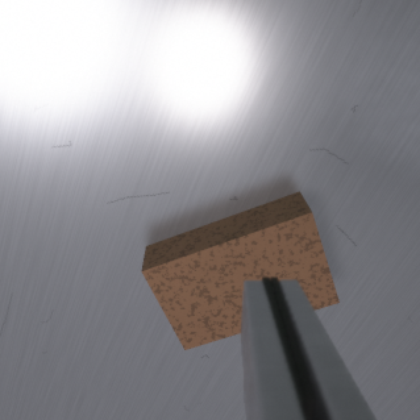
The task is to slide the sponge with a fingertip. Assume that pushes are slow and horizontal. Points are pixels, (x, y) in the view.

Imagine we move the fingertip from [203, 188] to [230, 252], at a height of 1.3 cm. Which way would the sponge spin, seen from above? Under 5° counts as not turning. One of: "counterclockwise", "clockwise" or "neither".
neither
